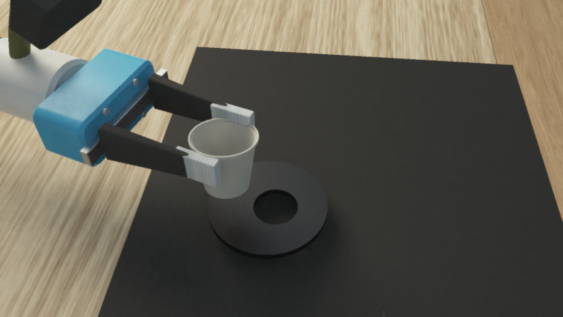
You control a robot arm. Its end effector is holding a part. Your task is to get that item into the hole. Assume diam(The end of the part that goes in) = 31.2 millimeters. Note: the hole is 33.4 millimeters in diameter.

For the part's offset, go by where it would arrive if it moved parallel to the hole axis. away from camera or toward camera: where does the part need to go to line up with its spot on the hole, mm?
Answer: away from camera, 2.0 mm
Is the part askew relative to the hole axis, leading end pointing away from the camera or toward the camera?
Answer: Toward
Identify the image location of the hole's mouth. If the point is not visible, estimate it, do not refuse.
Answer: (275, 206)
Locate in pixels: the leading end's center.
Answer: (226, 184)
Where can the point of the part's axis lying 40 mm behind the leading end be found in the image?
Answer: (223, 136)
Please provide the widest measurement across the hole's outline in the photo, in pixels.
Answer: 45 px
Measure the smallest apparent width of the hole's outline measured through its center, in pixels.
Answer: 35 px
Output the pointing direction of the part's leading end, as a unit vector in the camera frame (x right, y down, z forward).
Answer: [-0.01, 0.80, 0.60]
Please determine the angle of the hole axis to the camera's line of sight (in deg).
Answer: 39°
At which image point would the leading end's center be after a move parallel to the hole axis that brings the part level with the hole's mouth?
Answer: (230, 212)
